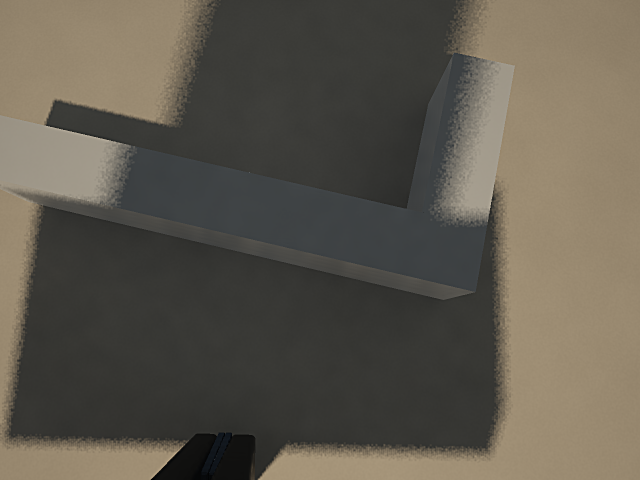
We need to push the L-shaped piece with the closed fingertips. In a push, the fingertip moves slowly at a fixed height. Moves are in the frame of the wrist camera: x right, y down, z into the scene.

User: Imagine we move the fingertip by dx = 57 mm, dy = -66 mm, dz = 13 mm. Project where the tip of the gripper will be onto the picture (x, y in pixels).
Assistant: (420, 228)

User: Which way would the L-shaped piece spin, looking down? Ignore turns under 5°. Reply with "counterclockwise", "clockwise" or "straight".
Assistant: counterclockwise

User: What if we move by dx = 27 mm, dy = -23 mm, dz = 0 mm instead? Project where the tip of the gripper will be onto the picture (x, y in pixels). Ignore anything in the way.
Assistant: (321, 378)
